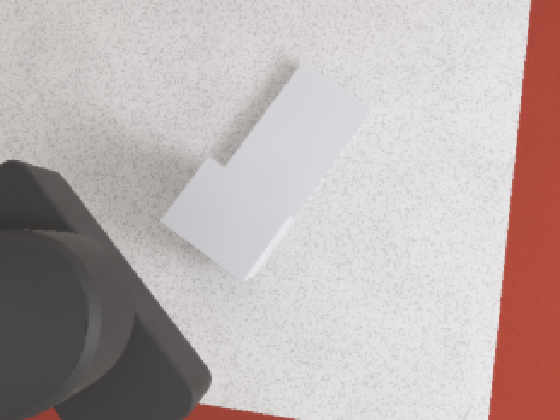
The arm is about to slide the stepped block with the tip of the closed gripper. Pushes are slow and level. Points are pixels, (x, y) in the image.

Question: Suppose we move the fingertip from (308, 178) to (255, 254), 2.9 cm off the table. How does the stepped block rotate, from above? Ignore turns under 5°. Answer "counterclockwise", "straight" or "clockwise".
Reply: clockwise
